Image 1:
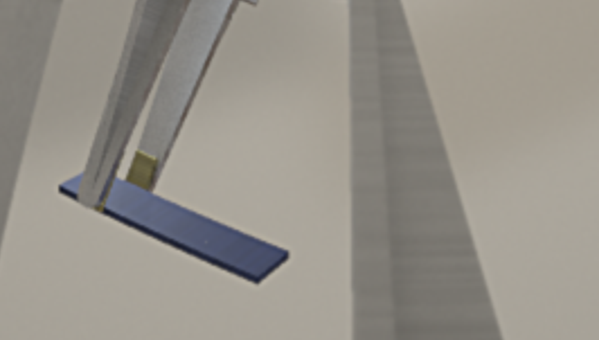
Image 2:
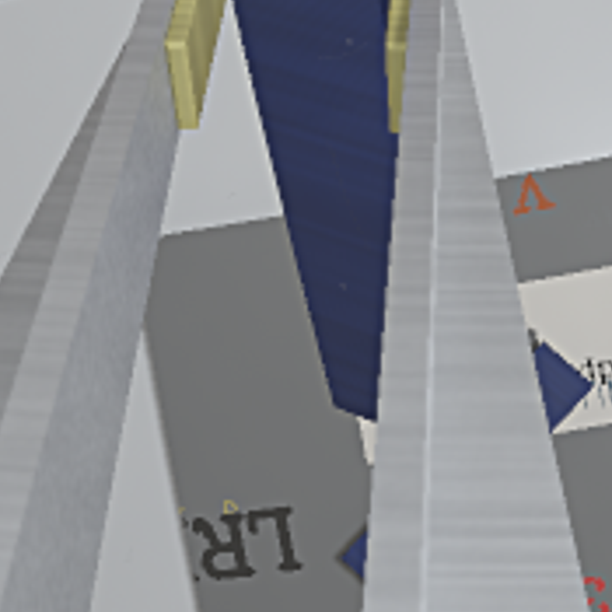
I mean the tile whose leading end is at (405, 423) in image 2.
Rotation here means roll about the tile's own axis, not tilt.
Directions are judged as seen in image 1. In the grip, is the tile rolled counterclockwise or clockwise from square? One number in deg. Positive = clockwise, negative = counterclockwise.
-29.4
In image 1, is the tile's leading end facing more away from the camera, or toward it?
toward
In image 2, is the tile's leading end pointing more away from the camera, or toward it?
away
